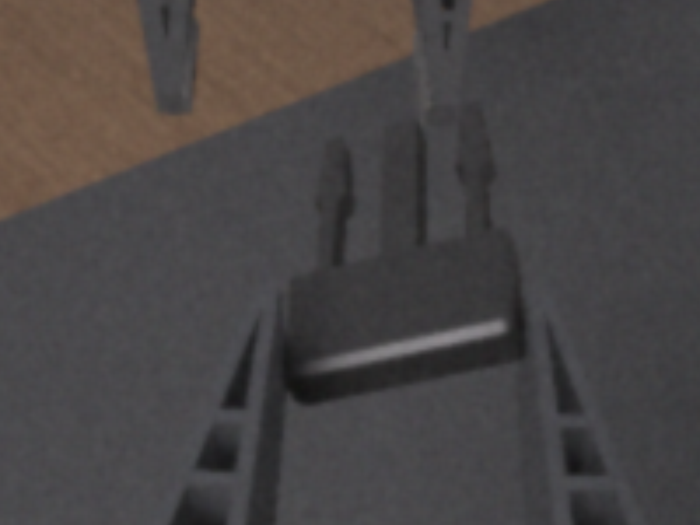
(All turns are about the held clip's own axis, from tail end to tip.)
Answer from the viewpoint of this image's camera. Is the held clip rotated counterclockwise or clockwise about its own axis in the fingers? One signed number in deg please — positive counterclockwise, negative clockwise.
19
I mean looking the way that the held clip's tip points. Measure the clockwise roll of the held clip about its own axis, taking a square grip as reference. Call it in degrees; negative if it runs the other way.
-19
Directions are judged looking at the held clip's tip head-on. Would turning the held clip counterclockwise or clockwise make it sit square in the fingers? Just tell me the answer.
counterclockwise
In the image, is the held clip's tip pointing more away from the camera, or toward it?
away
